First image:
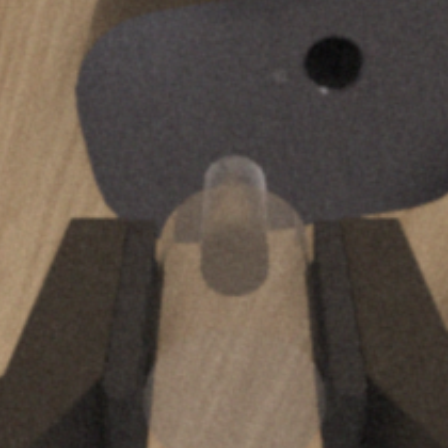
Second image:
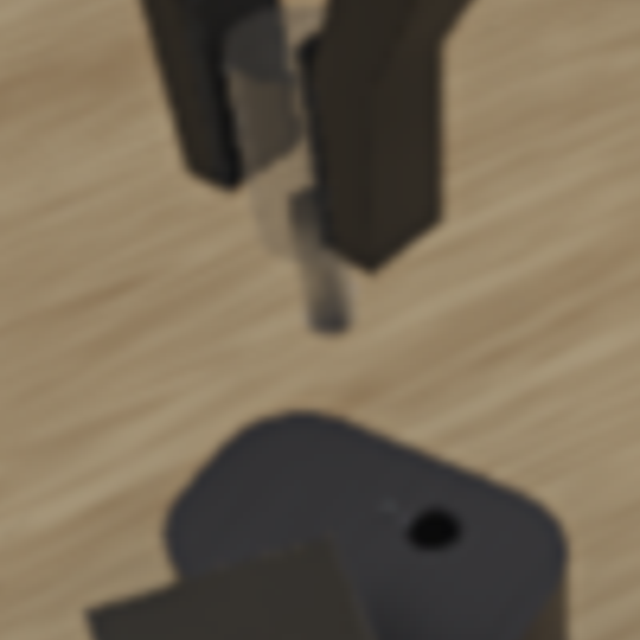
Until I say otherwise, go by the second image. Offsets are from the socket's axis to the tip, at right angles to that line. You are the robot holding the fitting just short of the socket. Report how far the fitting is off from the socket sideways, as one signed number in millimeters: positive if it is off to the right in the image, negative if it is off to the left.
-8.8 mm
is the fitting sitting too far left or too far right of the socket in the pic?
too far left
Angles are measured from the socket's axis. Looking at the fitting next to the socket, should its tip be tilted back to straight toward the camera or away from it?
Its tip should be tilted back away from the camera.
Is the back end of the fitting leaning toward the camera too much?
No
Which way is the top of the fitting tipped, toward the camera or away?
away
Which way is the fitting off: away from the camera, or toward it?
away
